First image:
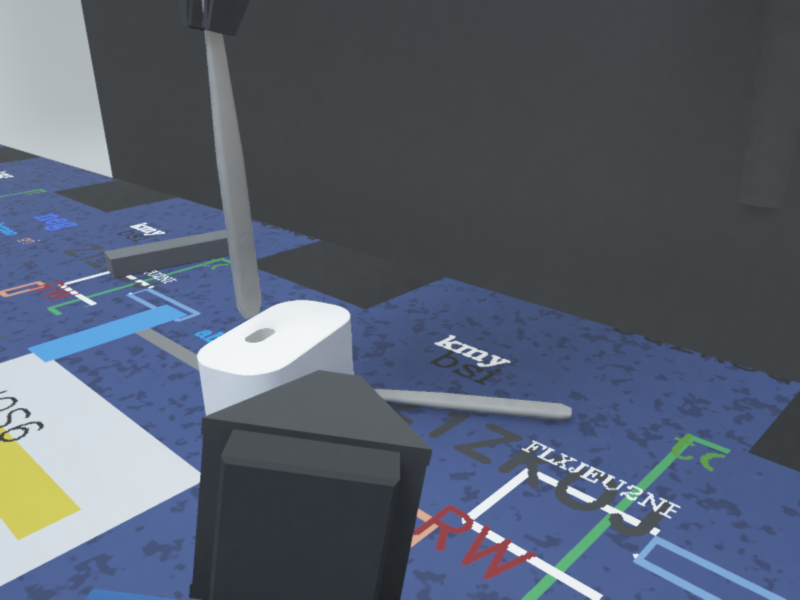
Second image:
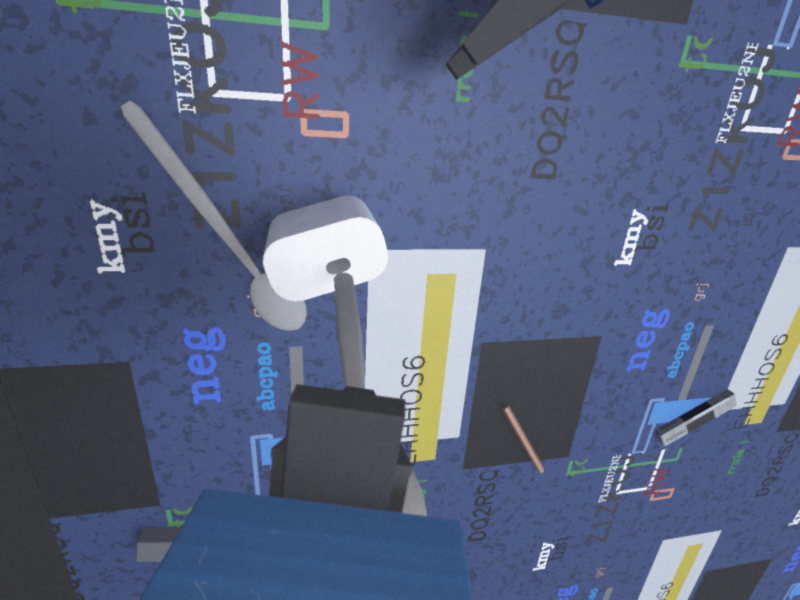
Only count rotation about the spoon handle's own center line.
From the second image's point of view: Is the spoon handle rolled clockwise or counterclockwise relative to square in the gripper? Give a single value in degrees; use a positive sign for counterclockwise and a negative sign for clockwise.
8

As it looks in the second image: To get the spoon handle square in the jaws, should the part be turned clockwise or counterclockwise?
clockwise

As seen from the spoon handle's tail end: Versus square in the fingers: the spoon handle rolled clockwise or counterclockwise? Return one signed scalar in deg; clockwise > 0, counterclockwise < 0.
-8

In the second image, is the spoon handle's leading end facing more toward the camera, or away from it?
away
